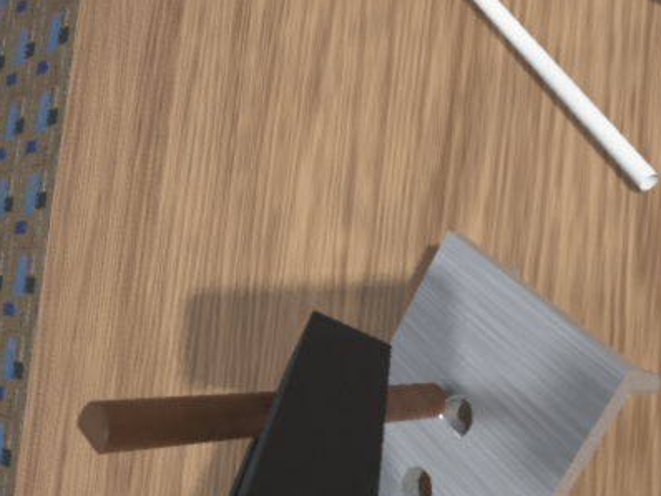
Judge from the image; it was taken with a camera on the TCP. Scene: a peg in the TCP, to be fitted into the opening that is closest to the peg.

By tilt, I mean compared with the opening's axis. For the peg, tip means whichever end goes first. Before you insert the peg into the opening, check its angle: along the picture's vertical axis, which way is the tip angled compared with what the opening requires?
Up
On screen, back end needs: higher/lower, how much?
Higher, 4.2°
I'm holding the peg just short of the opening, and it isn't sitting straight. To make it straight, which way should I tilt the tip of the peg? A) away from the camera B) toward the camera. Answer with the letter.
B
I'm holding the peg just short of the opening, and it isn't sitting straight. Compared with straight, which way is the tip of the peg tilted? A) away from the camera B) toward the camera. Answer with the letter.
A
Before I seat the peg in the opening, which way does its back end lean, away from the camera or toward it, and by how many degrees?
Toward the camera, by 6.2 degrees.
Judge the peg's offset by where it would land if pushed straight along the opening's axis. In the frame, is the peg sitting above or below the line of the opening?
Above
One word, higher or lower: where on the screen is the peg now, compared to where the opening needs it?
higher
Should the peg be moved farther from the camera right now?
No
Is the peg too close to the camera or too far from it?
Too far
